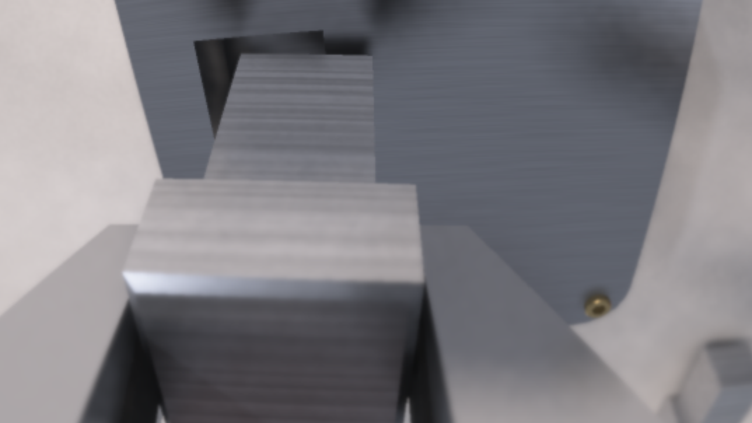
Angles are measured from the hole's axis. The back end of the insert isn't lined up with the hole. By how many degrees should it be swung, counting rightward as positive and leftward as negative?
+2°

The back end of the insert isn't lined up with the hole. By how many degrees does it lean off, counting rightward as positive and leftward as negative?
-2°

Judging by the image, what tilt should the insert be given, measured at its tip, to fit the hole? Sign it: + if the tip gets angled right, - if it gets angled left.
-2°

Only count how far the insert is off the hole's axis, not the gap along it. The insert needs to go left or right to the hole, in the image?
Left

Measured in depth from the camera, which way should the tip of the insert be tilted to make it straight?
Toward the camera

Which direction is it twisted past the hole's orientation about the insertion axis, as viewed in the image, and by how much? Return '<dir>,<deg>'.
clockwise,5
